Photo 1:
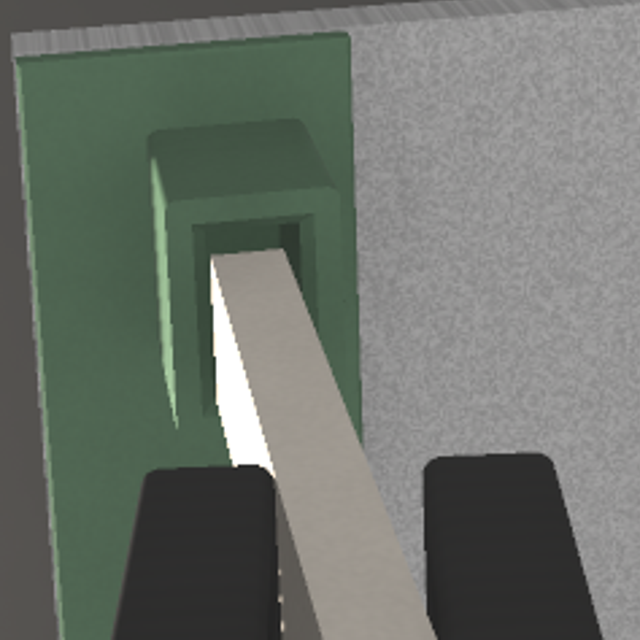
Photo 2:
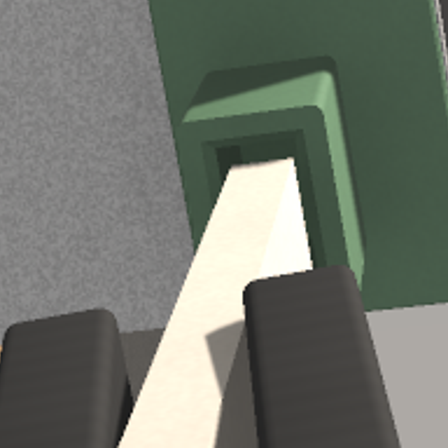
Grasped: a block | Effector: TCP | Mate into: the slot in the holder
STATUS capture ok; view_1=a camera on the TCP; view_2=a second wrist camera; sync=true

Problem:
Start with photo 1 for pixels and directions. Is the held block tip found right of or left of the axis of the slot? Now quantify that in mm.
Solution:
left, 1.0 mm
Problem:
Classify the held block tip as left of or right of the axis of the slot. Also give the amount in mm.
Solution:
left, 1.0 mm
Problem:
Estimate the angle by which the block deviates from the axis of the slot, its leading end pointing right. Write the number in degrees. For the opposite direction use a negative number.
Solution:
0
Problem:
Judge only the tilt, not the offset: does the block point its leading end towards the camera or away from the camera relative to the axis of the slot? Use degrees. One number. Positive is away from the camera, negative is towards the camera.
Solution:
0
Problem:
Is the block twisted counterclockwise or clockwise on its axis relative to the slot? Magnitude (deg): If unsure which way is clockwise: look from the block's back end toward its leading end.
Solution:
0°
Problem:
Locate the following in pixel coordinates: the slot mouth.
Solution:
(258, 316)
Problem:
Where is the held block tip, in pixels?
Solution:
(248, 323)
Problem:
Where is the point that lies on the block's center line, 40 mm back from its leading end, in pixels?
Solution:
(319, 544)
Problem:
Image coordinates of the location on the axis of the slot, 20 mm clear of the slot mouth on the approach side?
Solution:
(289, 412)
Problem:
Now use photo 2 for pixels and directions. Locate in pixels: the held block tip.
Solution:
(274, 225)
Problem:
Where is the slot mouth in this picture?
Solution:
(266, 221)
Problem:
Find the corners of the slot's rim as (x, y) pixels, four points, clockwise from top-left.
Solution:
(213, 151), (293, 141), (319, 290), (240, 299)
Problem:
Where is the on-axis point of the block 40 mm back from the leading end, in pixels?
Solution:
(226, 390)
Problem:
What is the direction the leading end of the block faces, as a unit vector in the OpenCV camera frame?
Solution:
[0.14, -0.16, 0.98]
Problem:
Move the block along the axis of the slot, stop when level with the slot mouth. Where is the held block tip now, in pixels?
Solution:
(276, 220)
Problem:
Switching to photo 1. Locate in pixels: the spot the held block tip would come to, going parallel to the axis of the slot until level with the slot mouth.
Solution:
(247, 317)
